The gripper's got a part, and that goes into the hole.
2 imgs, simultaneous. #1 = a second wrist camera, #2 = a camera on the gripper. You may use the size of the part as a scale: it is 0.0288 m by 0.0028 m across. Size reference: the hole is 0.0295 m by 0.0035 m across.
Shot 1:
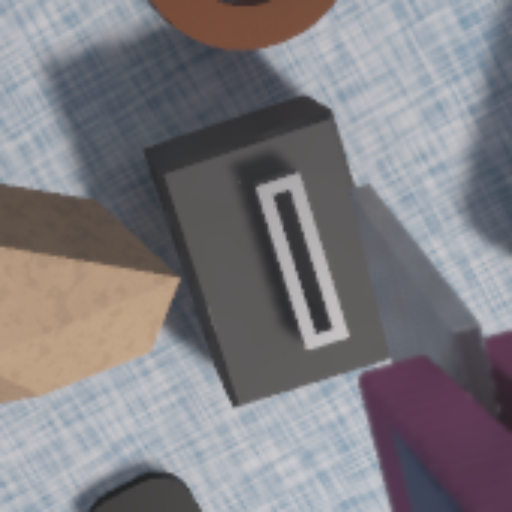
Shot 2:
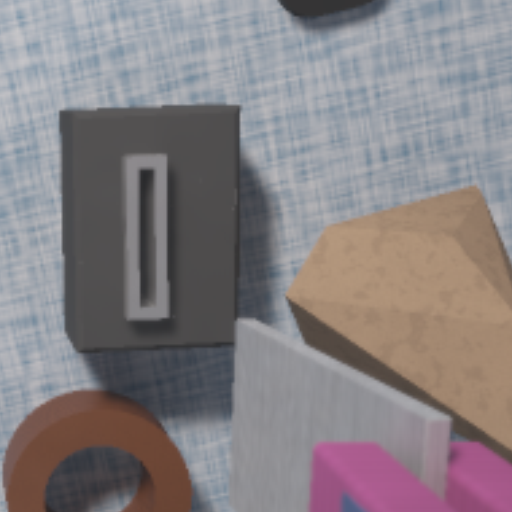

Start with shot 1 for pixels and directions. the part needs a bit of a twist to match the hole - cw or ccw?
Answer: ccw
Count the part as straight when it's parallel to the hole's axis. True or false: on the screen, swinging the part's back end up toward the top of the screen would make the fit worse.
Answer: False
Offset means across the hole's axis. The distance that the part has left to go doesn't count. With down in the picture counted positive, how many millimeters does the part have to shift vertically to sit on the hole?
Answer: 16 mm
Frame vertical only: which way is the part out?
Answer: Toward the top
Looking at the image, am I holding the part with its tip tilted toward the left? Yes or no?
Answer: No
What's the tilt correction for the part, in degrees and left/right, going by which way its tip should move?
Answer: 5° left
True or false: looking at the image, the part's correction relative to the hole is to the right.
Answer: True
